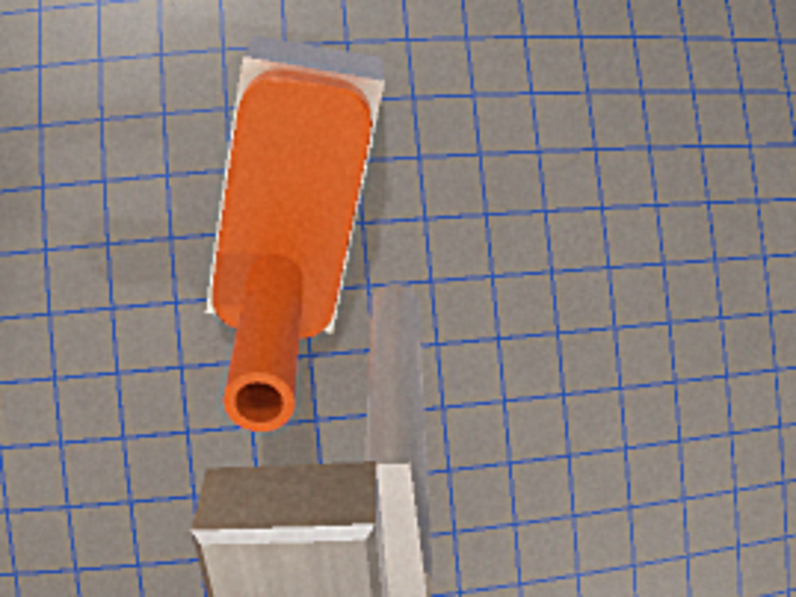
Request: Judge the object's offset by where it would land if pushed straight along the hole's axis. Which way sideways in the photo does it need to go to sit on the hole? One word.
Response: left

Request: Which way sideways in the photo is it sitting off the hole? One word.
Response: right

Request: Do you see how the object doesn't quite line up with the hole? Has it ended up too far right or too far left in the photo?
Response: It's ended up too far right.

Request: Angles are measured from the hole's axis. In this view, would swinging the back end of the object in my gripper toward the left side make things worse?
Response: Yes

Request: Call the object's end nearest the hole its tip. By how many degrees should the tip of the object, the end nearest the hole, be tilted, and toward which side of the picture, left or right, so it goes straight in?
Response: 2.5° to the left

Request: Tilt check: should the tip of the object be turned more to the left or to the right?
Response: left

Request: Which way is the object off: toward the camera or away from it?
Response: Toward the camera, 26.3 mm.

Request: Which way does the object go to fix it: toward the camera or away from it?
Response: Away from the camera, 26.3 mm.
